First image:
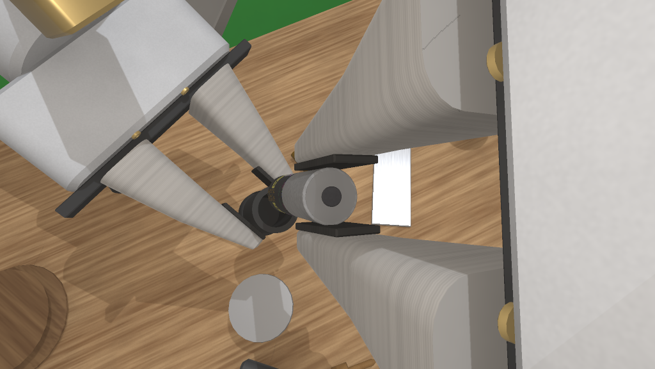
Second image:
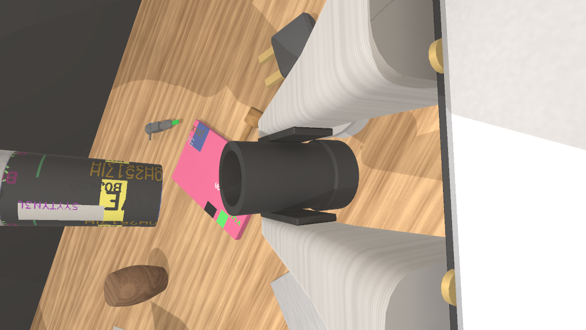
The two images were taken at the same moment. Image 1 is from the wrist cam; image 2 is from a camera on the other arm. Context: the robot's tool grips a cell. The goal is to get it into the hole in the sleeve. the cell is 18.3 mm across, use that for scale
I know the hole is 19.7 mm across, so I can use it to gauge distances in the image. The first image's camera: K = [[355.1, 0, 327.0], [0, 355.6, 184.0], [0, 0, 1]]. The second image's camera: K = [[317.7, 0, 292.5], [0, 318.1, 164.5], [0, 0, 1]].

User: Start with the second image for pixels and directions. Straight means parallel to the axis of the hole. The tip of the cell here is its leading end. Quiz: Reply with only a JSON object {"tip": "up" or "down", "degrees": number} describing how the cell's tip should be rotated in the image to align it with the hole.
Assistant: {"tip": "up", "degrees": 7}

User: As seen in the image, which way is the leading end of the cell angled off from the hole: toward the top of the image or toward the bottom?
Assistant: bottom

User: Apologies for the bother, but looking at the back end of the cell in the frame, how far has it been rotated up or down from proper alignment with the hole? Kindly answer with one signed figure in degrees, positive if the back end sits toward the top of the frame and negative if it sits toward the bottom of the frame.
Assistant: +7°

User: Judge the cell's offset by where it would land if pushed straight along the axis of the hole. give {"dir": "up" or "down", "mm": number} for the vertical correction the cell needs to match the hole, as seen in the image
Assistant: {"dir": "up", "mm": 4.3}

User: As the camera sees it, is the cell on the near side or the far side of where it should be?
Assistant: the near side

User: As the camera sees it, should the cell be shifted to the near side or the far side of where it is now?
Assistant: the far side

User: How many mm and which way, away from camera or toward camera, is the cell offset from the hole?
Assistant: 3.9 mm toward the camera.

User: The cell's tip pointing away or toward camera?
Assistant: toward

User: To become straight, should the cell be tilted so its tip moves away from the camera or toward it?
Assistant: It should be tilted so its tip moves away from the camera.

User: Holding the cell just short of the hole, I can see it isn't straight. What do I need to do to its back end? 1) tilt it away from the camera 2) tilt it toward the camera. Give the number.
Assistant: 2
